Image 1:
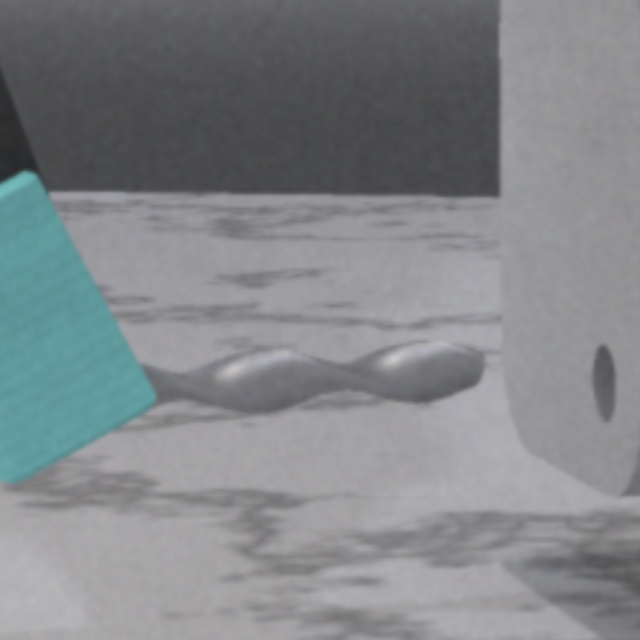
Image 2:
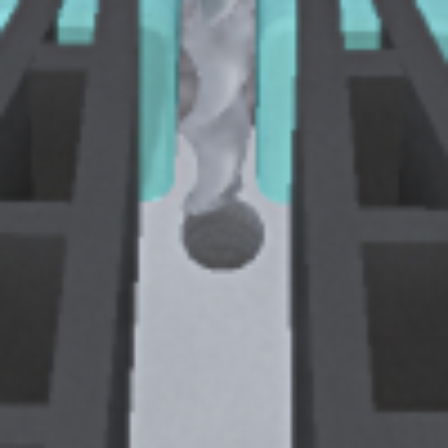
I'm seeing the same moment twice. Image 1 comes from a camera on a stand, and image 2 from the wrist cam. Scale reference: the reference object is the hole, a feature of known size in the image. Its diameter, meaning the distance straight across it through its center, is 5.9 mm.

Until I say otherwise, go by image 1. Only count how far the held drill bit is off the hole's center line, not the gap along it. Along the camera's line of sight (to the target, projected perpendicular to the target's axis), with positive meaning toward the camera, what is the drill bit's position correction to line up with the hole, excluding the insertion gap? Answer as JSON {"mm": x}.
{"mm": -1.0}
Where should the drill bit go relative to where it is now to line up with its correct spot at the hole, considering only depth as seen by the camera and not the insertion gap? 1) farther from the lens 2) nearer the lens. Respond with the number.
1
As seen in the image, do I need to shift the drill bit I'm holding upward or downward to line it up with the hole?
downward
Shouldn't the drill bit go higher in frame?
No
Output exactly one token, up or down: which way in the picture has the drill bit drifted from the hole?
up
